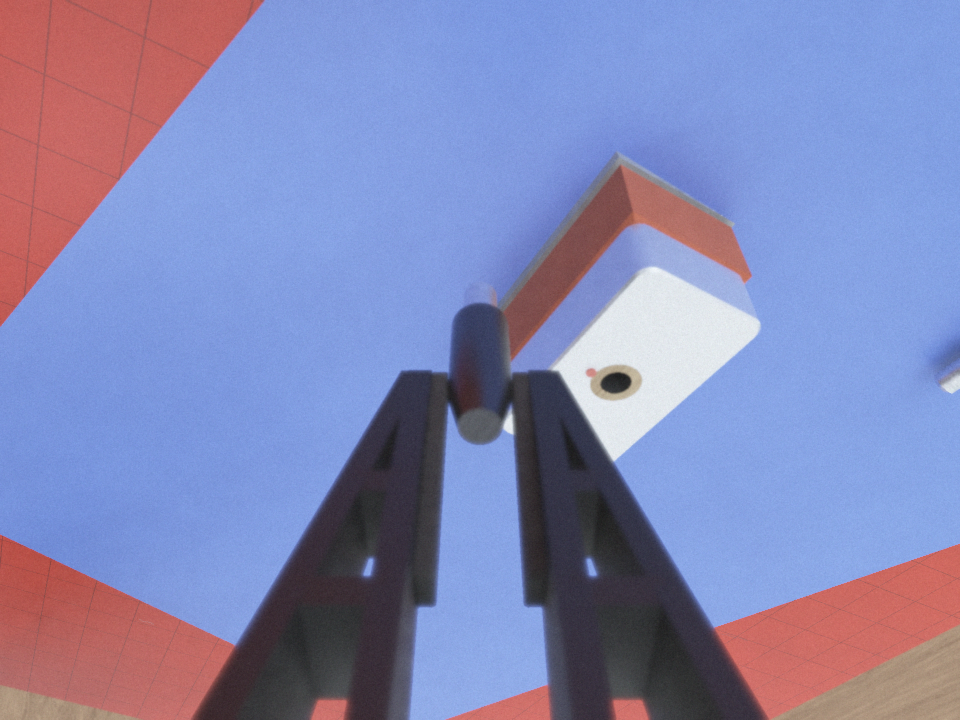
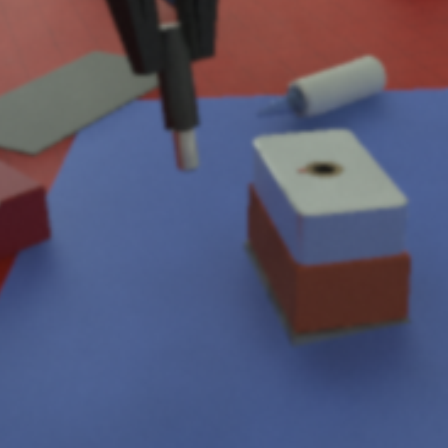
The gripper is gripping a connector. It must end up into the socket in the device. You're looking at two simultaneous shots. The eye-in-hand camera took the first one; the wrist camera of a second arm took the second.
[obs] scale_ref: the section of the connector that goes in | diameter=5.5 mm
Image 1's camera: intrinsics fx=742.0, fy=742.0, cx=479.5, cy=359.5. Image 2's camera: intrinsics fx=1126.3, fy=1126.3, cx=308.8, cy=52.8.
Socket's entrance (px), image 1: (615, 382)
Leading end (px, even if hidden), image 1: (480, 294)
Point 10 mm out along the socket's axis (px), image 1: (623, 423)
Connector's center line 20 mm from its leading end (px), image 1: (480, 359)
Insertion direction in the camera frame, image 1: [0.00, -0.70, 0.72]
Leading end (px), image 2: (188, 169)
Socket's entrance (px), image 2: (324, 169)
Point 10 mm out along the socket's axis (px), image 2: (325, 131)
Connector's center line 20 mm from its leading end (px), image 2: (177, 90)
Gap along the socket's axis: 0.5 mm
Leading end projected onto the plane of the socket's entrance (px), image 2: (188, 172)
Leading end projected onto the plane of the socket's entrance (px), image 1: (480, 292)

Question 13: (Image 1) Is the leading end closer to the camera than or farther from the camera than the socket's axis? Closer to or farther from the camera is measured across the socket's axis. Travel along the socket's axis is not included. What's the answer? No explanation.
Closer

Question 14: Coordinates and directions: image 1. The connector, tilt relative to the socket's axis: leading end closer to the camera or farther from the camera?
Farther

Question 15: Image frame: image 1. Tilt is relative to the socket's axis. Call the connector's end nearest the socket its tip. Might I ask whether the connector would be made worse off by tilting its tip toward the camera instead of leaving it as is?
No

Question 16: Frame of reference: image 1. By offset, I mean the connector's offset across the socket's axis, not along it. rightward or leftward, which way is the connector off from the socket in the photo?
leftward
